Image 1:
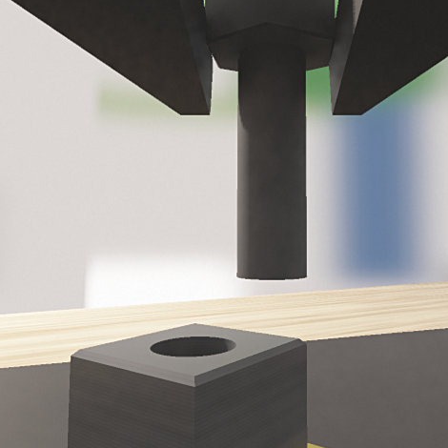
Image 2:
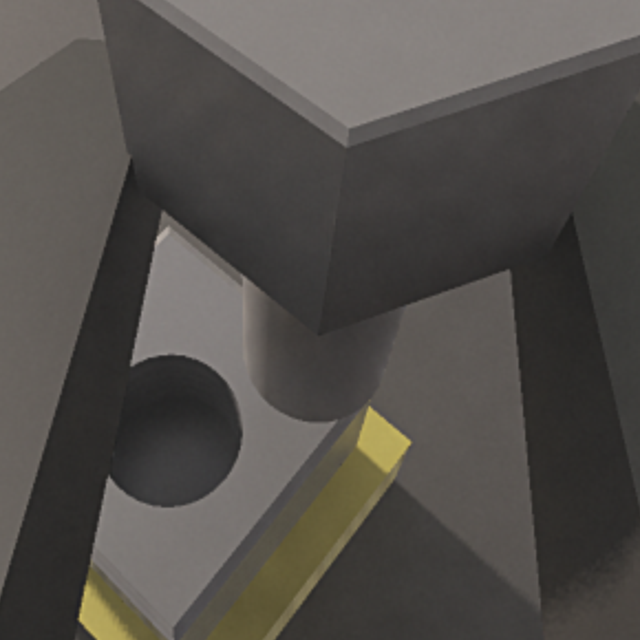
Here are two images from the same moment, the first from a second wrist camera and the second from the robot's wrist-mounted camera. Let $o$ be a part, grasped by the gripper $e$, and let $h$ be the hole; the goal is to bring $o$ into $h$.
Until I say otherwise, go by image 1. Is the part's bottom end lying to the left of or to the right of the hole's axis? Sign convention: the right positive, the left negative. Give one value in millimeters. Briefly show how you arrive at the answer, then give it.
Tip at (271, 276), hole at (193, 345)
Gap along the axis ≈ 11.6 mm
Pushed straight in, it lands at (271, 338)
Its miss has a component of 77.9 px to the right
Scale that way ≈ 5.44 px/mm
Offset = 77.9 / 5.44 = 14.3 mm
So: 14.3
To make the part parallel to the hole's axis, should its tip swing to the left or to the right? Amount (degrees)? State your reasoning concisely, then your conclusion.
Tip at (271, 276)
50 mm back along its center line: (271, 25)
If it were straight, that would be at (271, 25)
The difference has a component of 0.0 px to the right
At about 4.96 px/mm, that's 0.0 / 4.96 = 0.0 mm
Its rear end leans asin(0.0 / 50) = 0° that way
So: 0 degrees
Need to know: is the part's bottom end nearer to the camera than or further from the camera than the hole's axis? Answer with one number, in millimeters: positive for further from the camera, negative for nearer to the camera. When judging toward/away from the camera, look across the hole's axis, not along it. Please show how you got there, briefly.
Image 1: tip at (271, 276), hole at (193, 345)
Image 2: tip at (314, 349), hole at (169, 428)
Let g be the gap along the axis, d the offset away from image 1's camera, and s the offset to the right in image 1
s ≈ 14.3 mm
In image 1 it looks 12.2 mm out along the axis: 0.97 g + 0.23 d - 0.02 s = 12.2
In image 2 it looks 3.4 mm out along the axis: 0.26 g + 0.92 d - 0.29 s = 3.4
Solving: g = 11.7 mm, d = 4.9 mm
So: 4.9
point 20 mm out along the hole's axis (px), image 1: (195, 233)
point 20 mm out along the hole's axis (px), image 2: (155, 366)
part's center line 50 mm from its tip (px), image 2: (355, 68)
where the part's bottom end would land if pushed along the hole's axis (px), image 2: (308, 386)
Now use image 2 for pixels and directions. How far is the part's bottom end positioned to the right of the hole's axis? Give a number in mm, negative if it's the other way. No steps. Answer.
14.6
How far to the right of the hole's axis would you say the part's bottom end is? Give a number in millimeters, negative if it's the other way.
14.6
